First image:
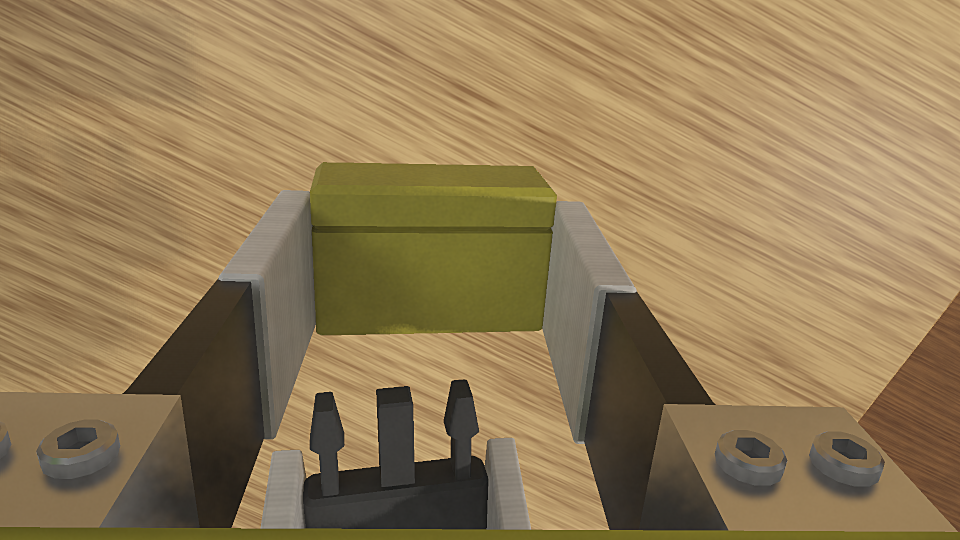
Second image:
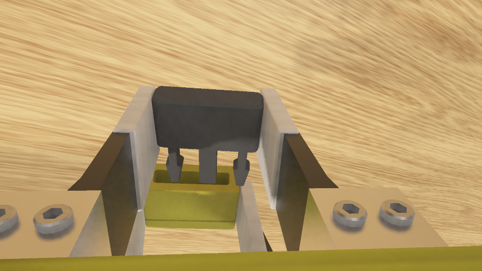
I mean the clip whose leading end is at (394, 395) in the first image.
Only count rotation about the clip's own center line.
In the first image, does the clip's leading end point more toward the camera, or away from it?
toward

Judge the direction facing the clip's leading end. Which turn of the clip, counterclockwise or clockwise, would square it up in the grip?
clockwise

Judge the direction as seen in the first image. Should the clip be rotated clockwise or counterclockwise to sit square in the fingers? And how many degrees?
clockwise, 5°
